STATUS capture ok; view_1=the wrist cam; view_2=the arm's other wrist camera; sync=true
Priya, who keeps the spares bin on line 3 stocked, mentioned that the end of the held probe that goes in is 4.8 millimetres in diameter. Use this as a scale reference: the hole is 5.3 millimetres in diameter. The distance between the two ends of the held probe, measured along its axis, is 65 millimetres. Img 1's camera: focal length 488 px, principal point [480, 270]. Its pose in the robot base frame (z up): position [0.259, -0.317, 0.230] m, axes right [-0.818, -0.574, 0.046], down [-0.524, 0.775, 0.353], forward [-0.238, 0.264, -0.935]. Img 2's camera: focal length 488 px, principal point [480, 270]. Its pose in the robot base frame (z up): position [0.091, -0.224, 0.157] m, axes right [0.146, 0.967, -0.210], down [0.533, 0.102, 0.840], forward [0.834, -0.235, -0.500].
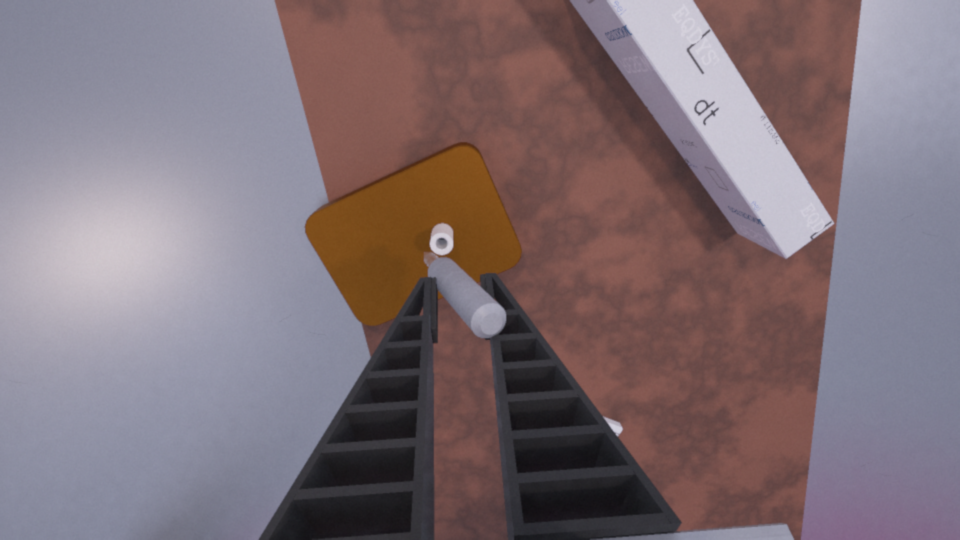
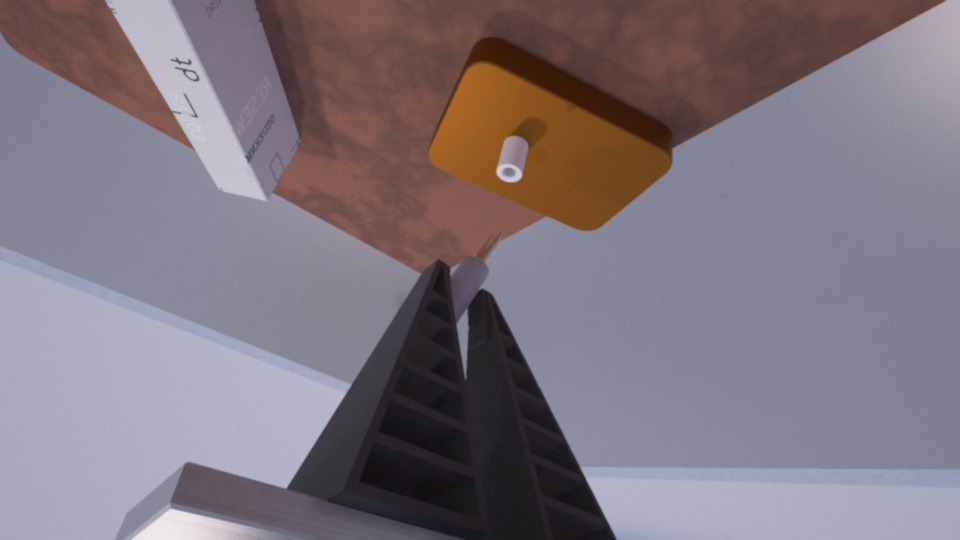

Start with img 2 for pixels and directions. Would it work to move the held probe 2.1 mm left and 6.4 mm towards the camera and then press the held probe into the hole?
No. Tilt the held probe's rear end 15° right and 12° away from the camera, pivoting on its tip. Then make that move, and slide it straight in.
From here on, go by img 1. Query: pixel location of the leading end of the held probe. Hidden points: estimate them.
[424, 252]
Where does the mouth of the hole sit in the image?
[441, 243]
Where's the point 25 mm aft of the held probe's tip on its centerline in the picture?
[445, 274]
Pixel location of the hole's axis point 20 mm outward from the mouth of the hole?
[440, 259]
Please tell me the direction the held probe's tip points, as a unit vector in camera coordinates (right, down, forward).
[-0.37, -0.32, 0.87]
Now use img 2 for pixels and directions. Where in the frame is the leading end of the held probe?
[501, 230]
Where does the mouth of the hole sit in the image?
[509, 173]
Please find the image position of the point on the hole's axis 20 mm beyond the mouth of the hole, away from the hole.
[499, 214]
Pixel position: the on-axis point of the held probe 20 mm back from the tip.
[478, 264]
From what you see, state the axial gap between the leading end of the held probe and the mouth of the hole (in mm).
22.3
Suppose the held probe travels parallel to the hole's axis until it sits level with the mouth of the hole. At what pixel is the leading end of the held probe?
[511, 185]
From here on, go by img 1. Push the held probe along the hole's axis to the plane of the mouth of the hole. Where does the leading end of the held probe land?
[427, 236]
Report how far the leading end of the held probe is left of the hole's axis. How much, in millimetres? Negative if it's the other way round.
6.2
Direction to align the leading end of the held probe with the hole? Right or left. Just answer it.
right
